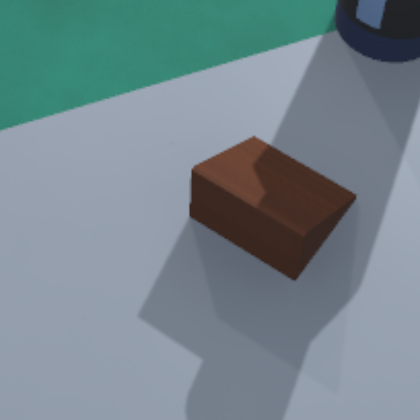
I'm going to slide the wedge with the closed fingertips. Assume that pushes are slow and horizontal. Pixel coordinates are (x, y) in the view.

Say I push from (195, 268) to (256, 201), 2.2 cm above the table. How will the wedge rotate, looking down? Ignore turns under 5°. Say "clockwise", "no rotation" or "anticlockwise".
no rotation
